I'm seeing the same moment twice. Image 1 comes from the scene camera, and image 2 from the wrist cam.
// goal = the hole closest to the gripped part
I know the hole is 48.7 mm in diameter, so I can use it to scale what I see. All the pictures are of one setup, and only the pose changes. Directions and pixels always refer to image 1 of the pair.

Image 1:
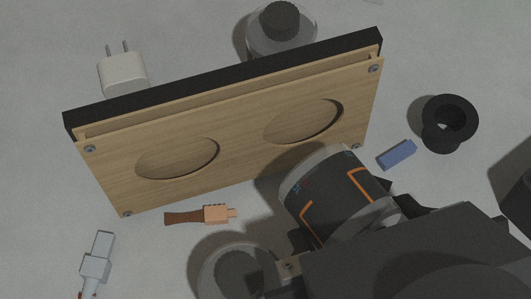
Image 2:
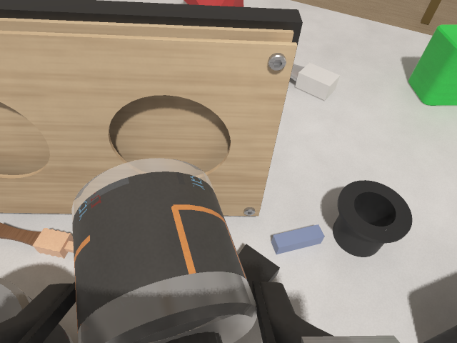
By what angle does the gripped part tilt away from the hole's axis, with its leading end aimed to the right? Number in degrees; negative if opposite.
-17
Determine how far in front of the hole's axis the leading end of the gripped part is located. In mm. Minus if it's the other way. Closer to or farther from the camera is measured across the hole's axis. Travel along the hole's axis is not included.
2
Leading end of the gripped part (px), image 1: (310,169)
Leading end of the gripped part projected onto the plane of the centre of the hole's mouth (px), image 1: (293,126)
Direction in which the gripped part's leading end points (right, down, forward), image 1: [-0.57, -0.73, 0.38]

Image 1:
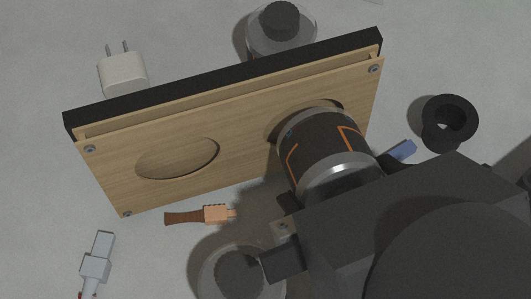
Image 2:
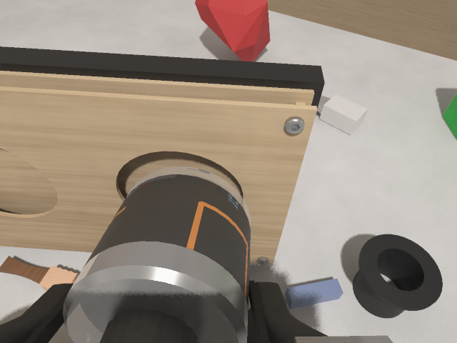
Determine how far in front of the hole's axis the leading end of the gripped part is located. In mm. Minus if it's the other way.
-4
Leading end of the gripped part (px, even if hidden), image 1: (315,136)
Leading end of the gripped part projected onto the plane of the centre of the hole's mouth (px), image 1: (310,124)
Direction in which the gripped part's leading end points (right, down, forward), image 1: [-0.25, -0.66, 0.71]

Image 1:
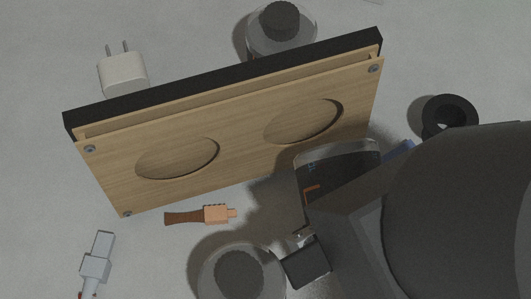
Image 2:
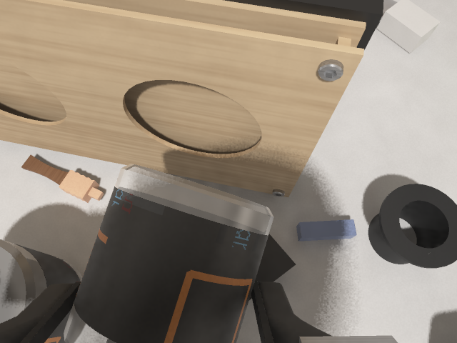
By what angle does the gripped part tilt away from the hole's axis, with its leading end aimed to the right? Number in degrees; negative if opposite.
10
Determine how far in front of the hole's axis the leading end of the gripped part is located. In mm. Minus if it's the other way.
4
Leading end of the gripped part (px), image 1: (334,149)
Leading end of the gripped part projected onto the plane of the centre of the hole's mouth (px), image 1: (319,113)
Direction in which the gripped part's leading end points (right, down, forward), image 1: [-0.19, -0.96, 0.19]

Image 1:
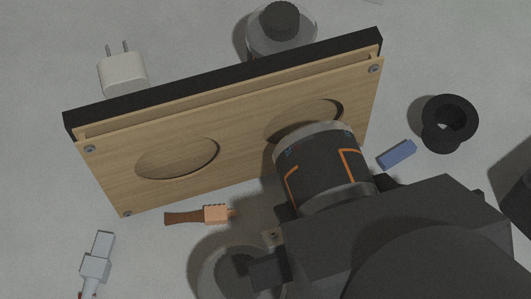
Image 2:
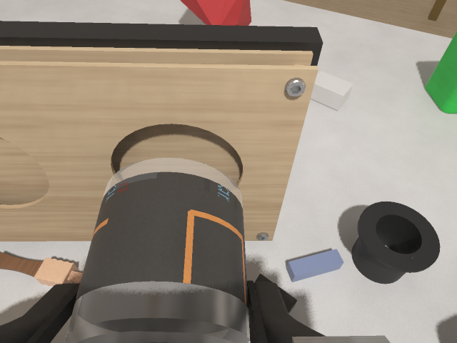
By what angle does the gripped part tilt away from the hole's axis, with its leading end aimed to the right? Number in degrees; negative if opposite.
0
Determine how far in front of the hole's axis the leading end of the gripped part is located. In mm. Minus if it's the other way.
0
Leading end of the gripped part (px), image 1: (310,141)
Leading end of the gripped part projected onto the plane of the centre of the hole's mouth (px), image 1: (303,124)
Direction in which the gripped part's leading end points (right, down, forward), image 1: [-0.30, -0.84, 0.44]

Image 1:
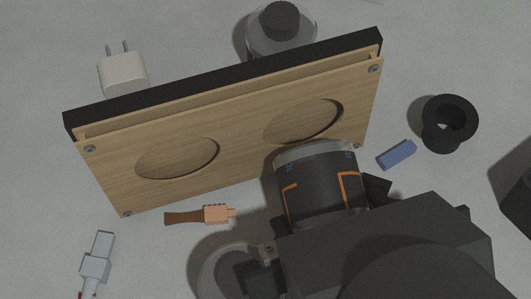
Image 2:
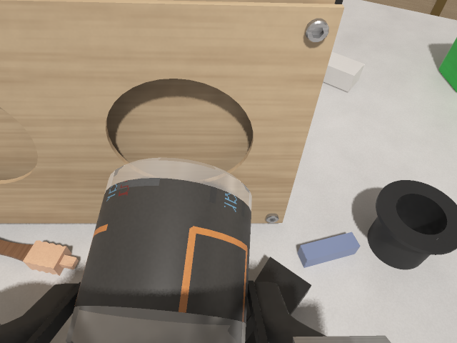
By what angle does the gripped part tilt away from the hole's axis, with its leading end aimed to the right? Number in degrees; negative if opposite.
8
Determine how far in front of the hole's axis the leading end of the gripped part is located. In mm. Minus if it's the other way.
-10
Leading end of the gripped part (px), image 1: (311,151)
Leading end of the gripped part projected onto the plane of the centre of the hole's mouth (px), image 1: (304,132)
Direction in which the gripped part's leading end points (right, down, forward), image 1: [-0.21, -0.95, 0.24]
